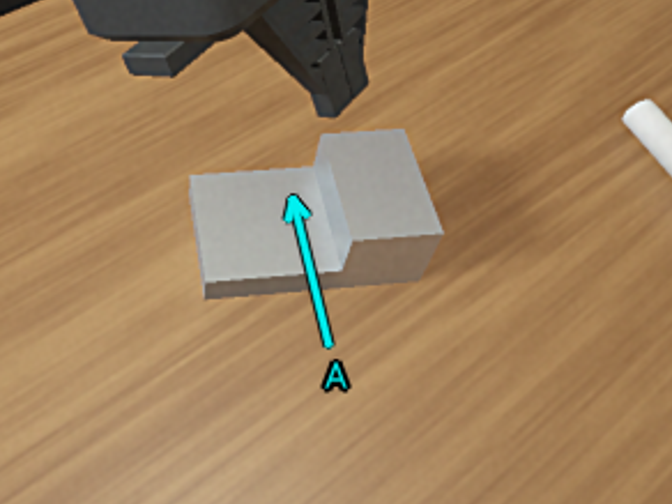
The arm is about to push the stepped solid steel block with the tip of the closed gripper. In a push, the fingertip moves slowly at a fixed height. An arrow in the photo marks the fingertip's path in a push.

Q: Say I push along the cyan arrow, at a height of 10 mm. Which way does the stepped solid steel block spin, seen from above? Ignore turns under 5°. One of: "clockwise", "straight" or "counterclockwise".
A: clockwise
